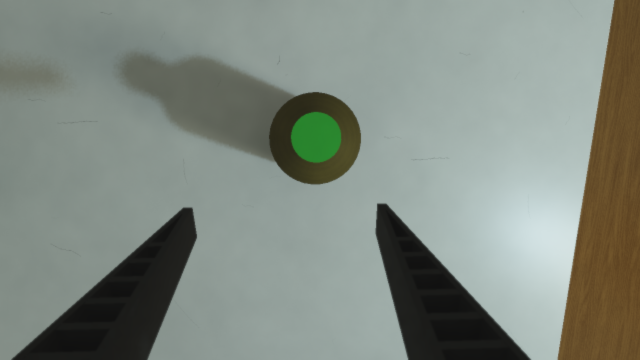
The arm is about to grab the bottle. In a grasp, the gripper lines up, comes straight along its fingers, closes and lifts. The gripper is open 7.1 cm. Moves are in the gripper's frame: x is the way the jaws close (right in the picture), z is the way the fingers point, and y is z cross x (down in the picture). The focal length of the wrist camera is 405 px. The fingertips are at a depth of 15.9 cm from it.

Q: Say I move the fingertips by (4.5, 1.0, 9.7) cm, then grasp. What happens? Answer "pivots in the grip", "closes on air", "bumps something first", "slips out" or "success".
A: bumps something first
